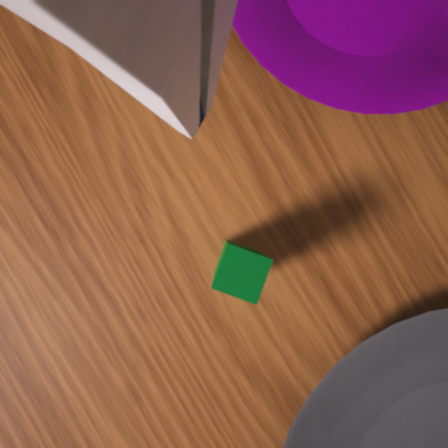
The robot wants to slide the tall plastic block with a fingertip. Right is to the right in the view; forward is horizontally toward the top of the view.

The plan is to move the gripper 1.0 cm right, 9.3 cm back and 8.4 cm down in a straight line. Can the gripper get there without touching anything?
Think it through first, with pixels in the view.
Path of the gripper's tip: [196, 121] to [223, 313]
Height above the table: 10.3 cm to 1.9 cm
After 6.8 cm, a finger hits the tall plastic block at [227, 243].
Answer: No.
